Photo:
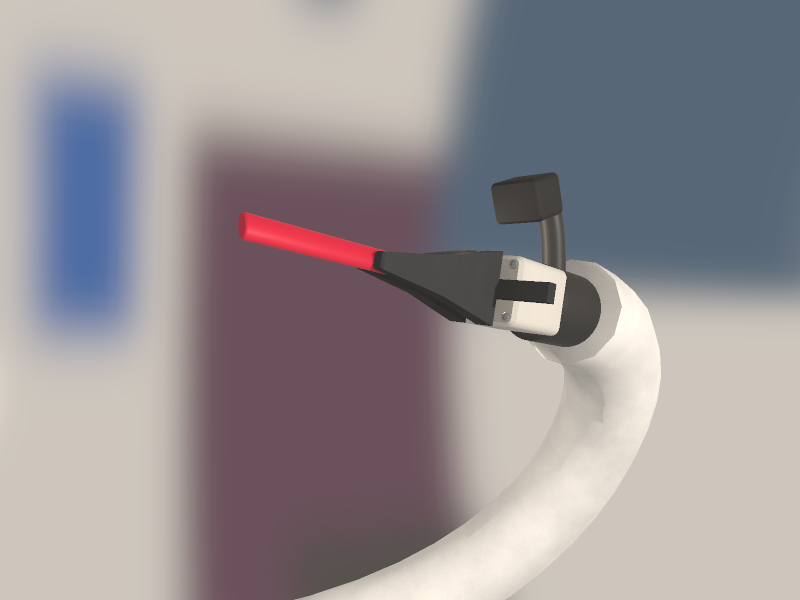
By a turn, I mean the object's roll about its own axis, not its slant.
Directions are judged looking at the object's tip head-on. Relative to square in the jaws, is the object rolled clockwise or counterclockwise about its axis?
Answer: counterclockwise
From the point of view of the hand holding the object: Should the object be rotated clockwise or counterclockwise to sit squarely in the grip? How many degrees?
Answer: counterclockwise, 21 degrees
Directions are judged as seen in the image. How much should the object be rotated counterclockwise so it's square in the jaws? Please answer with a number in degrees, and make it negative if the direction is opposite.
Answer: -21
